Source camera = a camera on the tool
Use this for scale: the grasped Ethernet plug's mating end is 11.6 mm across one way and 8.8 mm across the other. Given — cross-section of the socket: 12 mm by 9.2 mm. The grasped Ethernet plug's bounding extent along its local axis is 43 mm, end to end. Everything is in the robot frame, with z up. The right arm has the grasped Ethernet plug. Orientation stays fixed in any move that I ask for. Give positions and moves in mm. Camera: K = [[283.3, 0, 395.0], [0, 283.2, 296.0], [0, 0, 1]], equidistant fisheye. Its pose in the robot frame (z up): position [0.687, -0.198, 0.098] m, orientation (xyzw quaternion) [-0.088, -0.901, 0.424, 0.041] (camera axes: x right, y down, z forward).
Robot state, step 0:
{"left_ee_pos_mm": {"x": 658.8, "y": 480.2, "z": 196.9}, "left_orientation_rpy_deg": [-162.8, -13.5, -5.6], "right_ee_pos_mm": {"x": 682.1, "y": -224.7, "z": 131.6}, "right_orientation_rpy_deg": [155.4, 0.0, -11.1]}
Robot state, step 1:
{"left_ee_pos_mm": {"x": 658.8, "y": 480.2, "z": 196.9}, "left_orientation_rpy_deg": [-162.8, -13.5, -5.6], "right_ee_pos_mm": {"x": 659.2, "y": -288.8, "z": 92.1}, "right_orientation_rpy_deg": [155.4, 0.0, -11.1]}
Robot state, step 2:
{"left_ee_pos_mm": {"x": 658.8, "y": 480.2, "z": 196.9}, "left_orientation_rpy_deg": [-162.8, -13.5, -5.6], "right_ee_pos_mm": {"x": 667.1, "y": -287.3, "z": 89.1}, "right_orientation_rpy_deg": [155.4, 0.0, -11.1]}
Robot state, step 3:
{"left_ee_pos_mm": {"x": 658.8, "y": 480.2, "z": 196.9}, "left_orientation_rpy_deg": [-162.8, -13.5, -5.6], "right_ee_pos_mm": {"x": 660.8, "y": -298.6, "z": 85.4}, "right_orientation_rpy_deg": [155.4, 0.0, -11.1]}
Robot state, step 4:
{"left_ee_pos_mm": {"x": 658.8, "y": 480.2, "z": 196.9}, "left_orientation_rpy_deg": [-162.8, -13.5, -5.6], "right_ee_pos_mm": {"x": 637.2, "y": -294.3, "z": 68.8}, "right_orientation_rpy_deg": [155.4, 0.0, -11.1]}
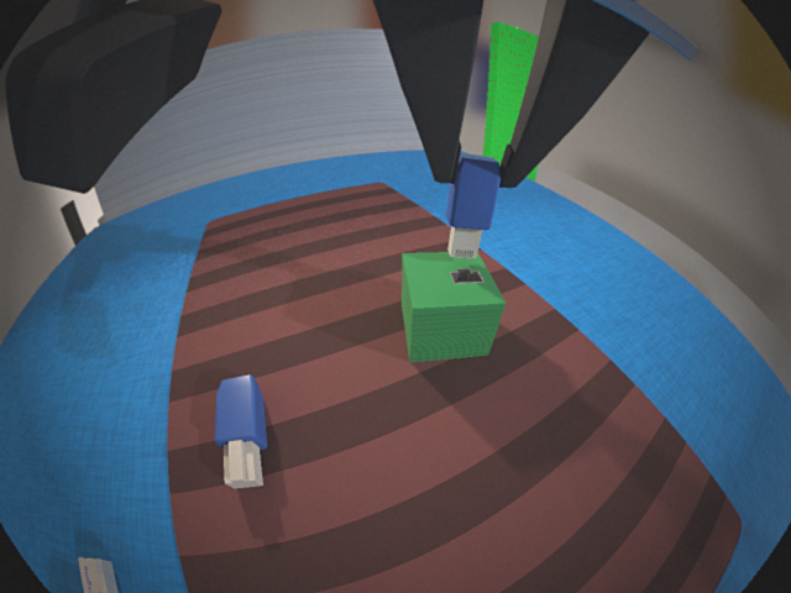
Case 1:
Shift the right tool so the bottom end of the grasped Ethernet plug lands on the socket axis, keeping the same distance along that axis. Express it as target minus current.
{"x": 1.6, "y": 10.9, "z": 0.0}
